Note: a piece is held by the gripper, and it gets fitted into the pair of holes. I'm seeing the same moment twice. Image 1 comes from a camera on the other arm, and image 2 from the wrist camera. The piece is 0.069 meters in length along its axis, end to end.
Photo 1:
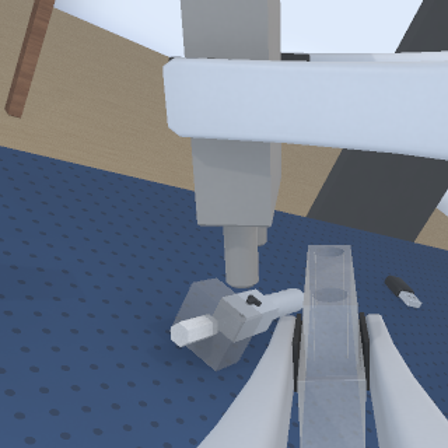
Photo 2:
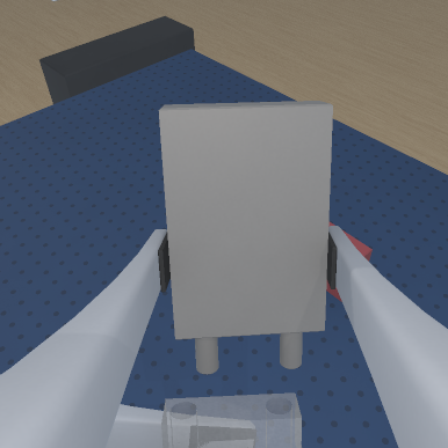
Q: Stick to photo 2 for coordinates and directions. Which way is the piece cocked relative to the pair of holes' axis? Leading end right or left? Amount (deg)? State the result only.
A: 0°
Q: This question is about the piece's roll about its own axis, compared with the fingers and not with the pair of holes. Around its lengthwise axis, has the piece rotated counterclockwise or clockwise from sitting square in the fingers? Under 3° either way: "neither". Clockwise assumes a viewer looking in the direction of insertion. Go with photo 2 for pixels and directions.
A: counterclockwise
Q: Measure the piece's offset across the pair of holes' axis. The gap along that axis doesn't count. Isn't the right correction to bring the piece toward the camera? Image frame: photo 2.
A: Yes
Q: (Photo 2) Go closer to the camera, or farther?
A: Closer.
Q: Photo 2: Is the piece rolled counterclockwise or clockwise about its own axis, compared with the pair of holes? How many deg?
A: counterclockwise, 1°
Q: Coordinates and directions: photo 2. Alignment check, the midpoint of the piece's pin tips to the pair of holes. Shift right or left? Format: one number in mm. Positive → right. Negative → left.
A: -4.8
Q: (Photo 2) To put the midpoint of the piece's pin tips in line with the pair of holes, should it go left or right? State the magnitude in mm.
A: left, 4.8 mm
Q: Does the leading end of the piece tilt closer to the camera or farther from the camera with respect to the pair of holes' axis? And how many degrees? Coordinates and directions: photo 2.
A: farther, 3°
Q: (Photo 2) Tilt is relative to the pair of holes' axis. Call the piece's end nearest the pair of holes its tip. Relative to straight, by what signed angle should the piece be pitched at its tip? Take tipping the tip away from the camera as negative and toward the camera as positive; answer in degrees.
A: +3°
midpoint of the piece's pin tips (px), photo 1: [248, 261]
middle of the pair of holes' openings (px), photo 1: [329, 271]
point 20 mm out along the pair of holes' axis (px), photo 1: [327, 167]
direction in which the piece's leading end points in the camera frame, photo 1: [-0.04, 0.89, 0.45]
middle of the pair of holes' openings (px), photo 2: [231, 408]
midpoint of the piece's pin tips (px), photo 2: [249, 366]
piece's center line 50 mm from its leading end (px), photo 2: [246, 187]
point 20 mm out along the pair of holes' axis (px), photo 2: [229, 331]
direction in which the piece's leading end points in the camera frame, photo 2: [0.02, 0.95, 0.30]
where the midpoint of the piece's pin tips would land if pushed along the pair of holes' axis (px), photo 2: [249, 367]
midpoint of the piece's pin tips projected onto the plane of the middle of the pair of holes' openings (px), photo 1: [248, 263]
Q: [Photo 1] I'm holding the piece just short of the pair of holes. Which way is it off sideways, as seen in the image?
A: Left.
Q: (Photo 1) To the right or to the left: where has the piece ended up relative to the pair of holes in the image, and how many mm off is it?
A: To the left, 16.0 mm
